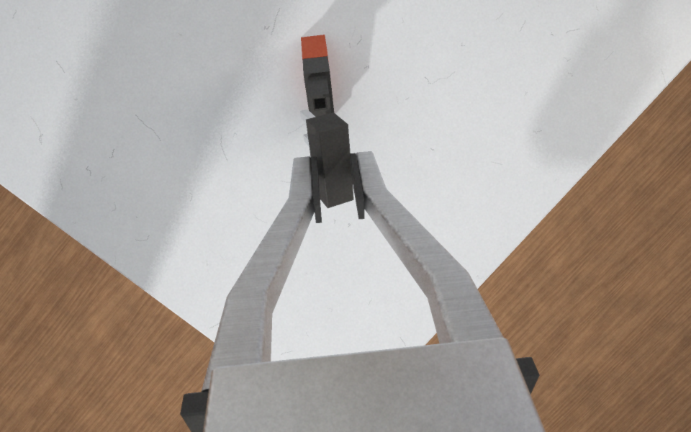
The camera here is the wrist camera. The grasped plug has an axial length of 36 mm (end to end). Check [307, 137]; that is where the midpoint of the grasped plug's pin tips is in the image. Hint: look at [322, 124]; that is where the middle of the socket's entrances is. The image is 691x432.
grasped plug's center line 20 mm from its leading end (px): [323, 153]
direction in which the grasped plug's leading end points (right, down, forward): [-0.43, -0.50, 0.75]
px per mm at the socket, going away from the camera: 1.7
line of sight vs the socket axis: 30°
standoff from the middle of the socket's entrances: 23.9 mm
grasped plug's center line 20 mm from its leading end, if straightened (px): [308, 160]
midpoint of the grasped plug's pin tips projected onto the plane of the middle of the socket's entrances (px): [305, 112]
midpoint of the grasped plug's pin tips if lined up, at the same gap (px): [325, 149]

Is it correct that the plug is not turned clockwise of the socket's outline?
No

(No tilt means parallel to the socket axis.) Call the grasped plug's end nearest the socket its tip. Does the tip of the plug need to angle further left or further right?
Further right

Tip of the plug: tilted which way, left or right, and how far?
20° to the left

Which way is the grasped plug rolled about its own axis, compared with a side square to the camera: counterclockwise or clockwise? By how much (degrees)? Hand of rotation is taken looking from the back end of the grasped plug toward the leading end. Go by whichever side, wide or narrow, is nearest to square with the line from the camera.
clockwise, 33°

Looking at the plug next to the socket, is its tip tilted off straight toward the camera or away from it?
Its tip is tilted off away from the camera.

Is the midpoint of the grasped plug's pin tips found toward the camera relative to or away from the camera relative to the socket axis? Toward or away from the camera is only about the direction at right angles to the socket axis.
toward

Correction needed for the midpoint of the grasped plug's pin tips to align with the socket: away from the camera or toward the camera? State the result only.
away

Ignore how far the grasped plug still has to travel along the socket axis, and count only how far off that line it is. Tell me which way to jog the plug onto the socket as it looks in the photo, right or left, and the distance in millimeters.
Right, 8.4 millimeters

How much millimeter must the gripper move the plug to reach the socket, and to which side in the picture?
8.4 mm to the right
